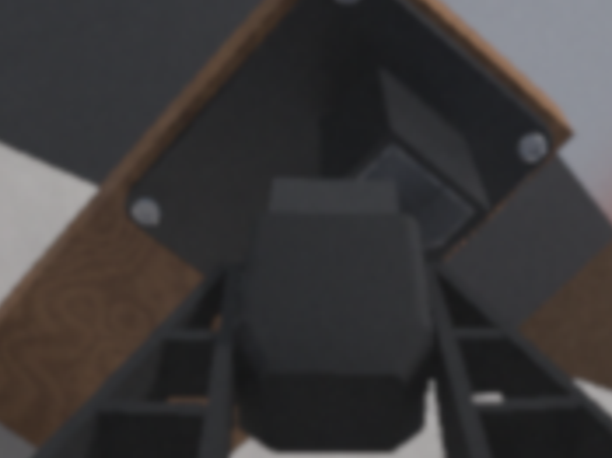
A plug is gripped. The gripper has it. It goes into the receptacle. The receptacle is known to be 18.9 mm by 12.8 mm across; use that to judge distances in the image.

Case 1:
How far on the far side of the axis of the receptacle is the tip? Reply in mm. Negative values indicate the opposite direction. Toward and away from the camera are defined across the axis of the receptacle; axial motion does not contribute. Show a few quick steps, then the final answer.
Tip at (333, 214), receptacle at (406, 205)
Gap along the axis ≈ 20.8 mm
Pushed straight in, it lands at (330, 157)
Its miss has a component of 57.7 px towards the camera
Scale that way ≈ 5.17 px/mm
Offset = 57.7 / 5.17 = 11.2 mm
So: -11.2
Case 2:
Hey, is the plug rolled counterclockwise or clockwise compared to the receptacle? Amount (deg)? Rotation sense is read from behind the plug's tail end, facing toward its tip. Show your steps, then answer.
Across its tip, its midline runs from (273, 213) to (392, 214)
Matched to the receptacle, that would run from (287, 178) to (377, 248)
So it's rolled about 41° counterclockwise
So: 41° counterclockwise
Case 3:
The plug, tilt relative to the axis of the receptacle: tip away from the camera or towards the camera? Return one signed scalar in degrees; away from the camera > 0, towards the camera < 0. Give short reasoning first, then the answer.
If it were straight, the plug would be seen about 28° from end-on
It's seen about 29° from end-on
Its tail end leans 29 - 28 = 1° away from the camera, so its tip points towards the camera
So: -1
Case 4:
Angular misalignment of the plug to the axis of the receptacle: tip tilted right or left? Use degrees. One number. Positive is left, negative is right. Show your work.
Tip at (333, 214)
30 mm back along its center line: (332, 327)
If it were straight, that would be at (339, 323)
The difference has a component of 7.1 px left
At about 7.88 px/mm, that's 7.1 / 7.88 = 0.9 mm
Its tail end leans asin(0.9 / 30) = 2° that way, so its tip points right
So: -2
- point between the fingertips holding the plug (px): (330, 278)
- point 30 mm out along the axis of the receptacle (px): (424, 296)
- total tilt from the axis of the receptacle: 2°
